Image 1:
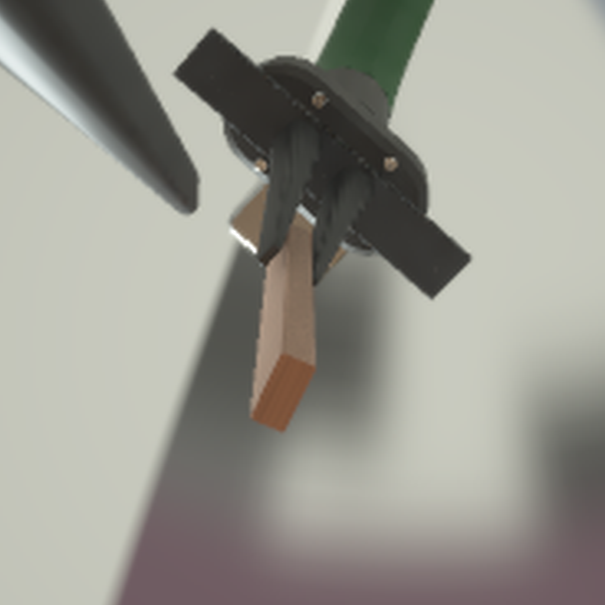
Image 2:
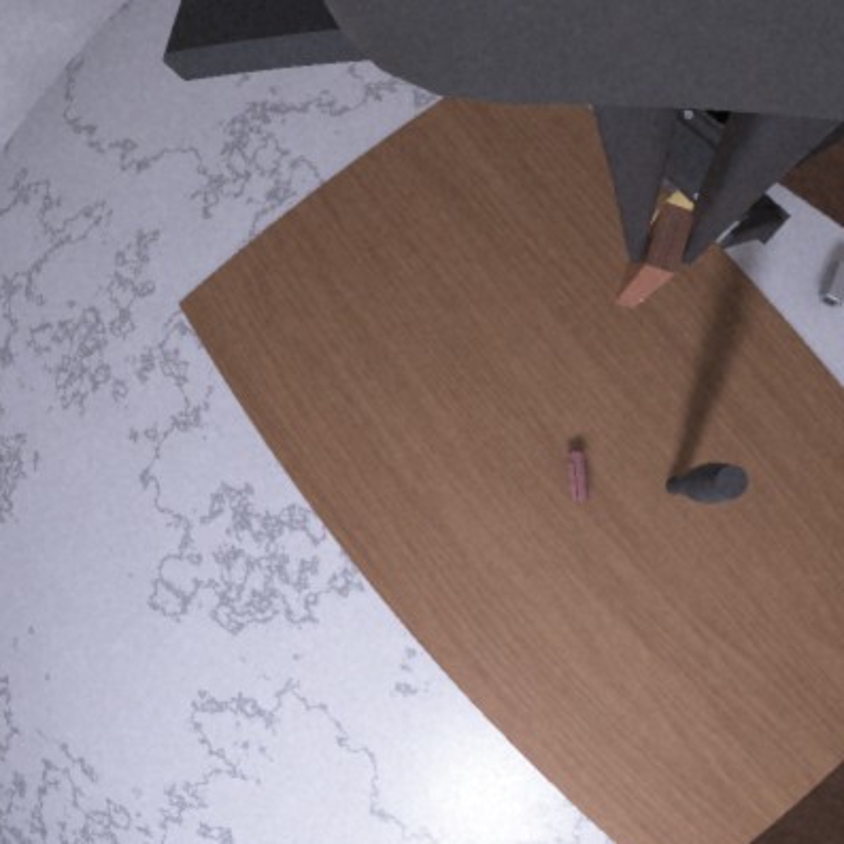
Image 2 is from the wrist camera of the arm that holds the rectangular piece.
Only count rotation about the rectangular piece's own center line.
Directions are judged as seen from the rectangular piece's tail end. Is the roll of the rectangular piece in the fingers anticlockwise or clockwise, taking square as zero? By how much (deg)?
16 deg clockwise
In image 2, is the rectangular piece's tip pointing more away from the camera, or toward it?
away
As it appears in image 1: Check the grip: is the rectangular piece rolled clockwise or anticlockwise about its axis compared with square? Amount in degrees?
16 deg anticlockwise
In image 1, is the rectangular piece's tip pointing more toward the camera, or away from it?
toward
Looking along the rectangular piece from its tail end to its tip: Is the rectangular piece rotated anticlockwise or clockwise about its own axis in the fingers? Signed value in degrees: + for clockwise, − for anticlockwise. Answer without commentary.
16
